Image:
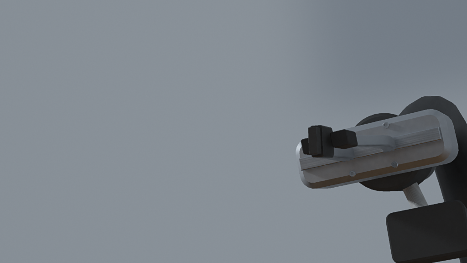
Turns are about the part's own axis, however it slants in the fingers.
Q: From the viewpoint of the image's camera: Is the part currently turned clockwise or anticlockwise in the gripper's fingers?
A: clockwise
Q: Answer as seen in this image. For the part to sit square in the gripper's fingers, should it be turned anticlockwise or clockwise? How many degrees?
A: anticlockwise, 8.9°
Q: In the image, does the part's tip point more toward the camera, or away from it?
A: toward
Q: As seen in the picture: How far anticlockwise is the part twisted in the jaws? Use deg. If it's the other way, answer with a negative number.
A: -8.9
